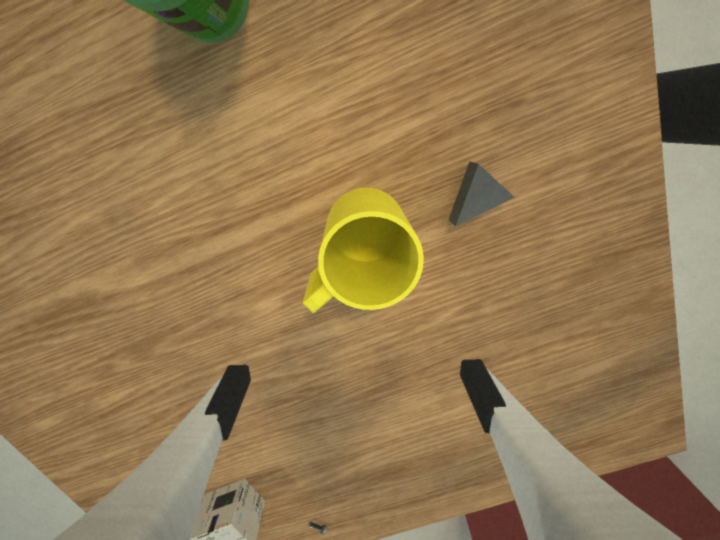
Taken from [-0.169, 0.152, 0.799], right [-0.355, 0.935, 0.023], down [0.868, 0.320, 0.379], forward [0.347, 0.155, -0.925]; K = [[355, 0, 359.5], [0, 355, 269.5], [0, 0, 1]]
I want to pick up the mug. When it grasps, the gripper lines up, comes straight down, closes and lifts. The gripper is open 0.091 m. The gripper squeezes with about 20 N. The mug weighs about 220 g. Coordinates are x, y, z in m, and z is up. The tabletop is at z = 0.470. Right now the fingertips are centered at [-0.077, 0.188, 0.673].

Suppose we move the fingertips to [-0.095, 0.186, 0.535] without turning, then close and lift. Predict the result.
It's held firmly, and lifts cleanly.

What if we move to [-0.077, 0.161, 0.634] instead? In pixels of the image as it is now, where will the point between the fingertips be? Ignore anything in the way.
[307, 308]

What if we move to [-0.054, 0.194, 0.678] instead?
[349, 421]

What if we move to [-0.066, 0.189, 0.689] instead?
[349, 417]

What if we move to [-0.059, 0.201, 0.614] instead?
[363, 337]
